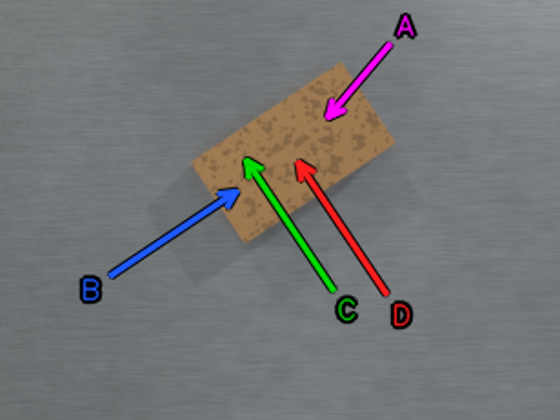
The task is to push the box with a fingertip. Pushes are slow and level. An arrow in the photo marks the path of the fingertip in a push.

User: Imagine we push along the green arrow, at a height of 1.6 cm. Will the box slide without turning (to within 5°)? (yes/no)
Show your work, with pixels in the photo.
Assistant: The push goes from [332, 289] to [246, 160].
In the photo, it goes mostly up.
The center of mass is at [291, 153].
The push's line passes left of the center of mass.
Pushing up, left of the center of mass, turns it clockwise.
Answer: no
